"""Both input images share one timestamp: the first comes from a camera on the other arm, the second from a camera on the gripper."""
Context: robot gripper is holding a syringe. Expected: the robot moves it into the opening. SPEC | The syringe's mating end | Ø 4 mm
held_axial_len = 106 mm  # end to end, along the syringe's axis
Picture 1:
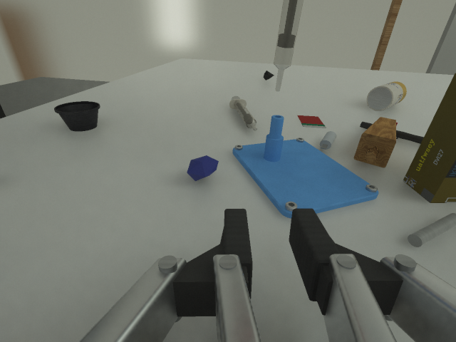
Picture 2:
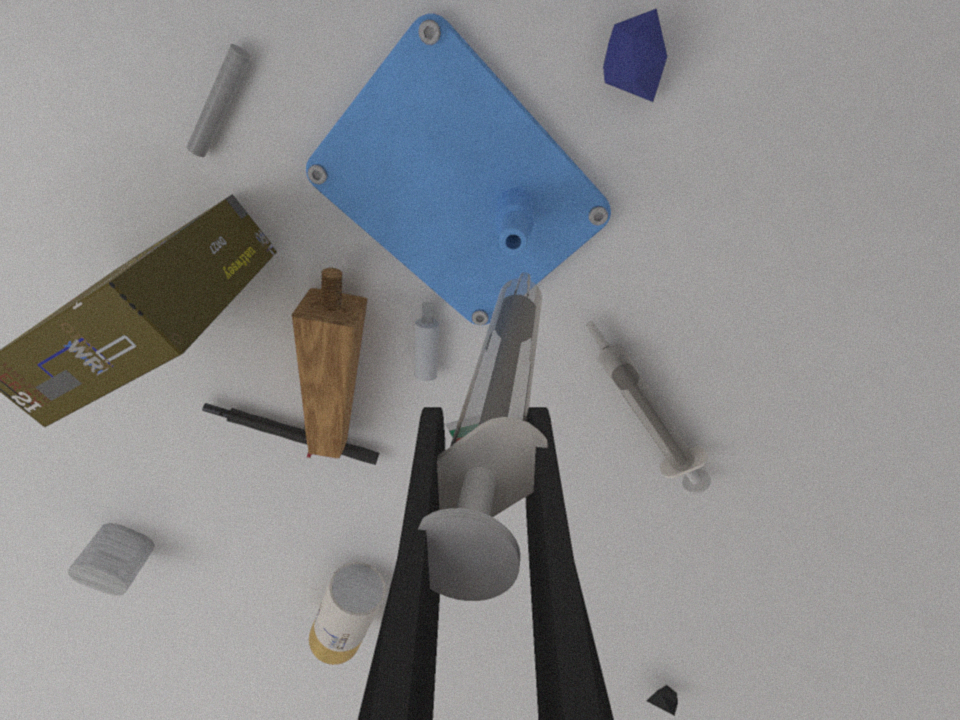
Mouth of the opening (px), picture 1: (277, 116)
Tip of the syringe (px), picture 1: (277, 90)
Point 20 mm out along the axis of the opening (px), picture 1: (282, 87)
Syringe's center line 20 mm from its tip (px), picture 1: (282, 60)
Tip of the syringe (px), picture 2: (525, 277)
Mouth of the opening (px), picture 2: (513, 241)
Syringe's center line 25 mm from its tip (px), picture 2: (518, 309)
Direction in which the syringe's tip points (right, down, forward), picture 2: [0.14, -0.45, 0.88]
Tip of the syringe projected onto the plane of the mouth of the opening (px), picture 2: (525, 253)
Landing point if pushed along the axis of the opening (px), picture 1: (274, 114)
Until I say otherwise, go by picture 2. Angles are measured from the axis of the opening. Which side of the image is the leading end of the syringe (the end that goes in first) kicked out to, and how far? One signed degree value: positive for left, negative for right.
-4.1°
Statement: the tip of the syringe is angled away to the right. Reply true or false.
true
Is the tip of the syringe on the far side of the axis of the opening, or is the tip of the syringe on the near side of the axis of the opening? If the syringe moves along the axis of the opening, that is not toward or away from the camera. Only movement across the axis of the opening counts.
Far side
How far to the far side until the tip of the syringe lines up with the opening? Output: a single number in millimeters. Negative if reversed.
-4
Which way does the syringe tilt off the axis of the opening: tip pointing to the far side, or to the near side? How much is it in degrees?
7.5 deg to the far side
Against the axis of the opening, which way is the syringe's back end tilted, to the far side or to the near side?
Near side
